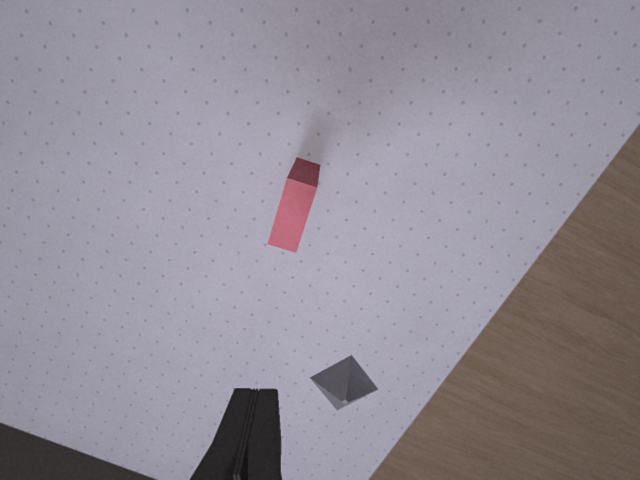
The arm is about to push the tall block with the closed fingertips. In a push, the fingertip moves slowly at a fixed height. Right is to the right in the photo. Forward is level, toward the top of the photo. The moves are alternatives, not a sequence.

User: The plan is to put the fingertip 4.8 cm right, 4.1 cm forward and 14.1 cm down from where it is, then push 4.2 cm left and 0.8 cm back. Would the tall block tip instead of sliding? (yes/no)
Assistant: yes

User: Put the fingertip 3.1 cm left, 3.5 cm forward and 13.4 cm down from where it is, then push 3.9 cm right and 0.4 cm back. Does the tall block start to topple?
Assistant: Yes

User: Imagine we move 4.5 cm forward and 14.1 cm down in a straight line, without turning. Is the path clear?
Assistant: No.

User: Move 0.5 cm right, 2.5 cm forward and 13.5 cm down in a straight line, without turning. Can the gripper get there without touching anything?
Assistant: No.

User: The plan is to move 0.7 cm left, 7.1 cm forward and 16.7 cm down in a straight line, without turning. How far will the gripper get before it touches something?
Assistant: About 12.5 cm
